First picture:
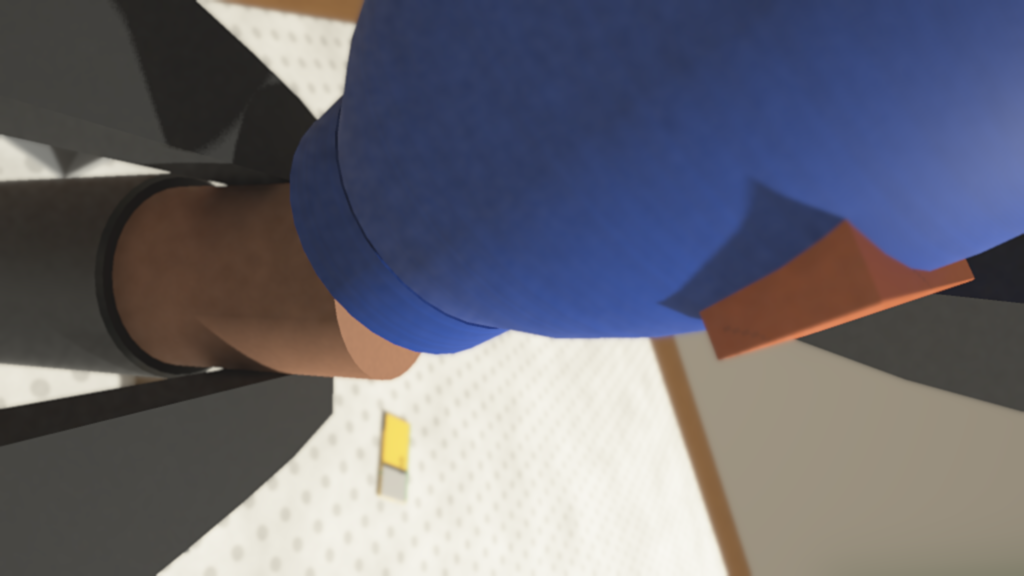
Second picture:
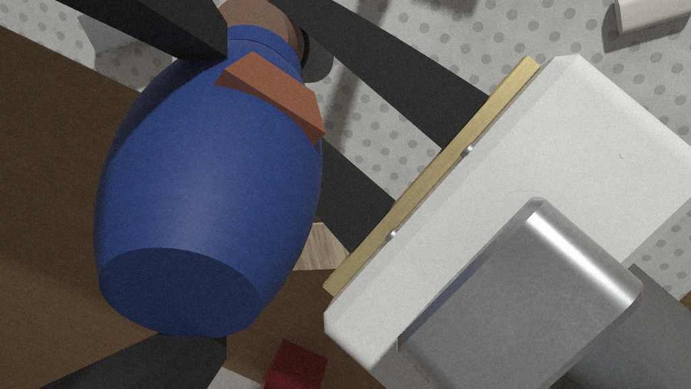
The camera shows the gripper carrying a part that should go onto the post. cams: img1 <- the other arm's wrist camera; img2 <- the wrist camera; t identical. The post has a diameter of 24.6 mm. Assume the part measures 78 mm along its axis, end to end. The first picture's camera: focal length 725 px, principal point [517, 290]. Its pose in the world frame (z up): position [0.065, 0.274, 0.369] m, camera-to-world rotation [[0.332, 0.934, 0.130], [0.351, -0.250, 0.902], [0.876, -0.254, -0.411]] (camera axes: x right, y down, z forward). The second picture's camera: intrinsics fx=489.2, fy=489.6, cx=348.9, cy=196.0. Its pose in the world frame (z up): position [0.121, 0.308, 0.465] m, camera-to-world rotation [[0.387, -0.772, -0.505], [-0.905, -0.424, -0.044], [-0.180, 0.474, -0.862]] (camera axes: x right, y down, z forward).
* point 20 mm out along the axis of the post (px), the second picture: [228, 32]
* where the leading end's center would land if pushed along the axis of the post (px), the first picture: [354, 226]
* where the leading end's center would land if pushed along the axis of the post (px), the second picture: [258, 72]
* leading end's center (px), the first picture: [413, 226]
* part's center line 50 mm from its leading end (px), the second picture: [215, 189]
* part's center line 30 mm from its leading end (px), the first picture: [630, 75]

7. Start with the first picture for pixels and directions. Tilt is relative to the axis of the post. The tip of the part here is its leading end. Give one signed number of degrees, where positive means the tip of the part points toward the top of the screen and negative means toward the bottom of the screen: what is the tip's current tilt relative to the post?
-23.0

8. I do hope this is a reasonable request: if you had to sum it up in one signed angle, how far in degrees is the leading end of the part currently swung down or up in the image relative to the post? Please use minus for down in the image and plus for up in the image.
-23.0°
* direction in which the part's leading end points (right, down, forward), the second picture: [0.02, -0.70, 0.71]
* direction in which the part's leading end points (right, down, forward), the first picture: [-0.68, 0.36, 0.64]
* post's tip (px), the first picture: [393, 280]
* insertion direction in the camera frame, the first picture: [-0.93, -0.02, 0.36]

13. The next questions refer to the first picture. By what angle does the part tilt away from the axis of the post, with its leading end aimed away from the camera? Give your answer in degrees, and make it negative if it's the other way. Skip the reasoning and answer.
21.3
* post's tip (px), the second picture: [247, 38]
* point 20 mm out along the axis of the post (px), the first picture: [546, 283]

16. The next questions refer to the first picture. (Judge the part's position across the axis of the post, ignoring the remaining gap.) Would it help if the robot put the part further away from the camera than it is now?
Yes

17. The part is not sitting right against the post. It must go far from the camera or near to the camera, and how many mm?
Far from the camera, by 8.3 mm.
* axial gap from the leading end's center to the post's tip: 7.5 mm
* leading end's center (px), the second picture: [252, 71]

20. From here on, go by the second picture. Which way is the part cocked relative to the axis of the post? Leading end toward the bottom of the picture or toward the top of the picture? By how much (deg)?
up, 30.9°

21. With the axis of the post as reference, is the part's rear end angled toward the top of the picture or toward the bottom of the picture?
down
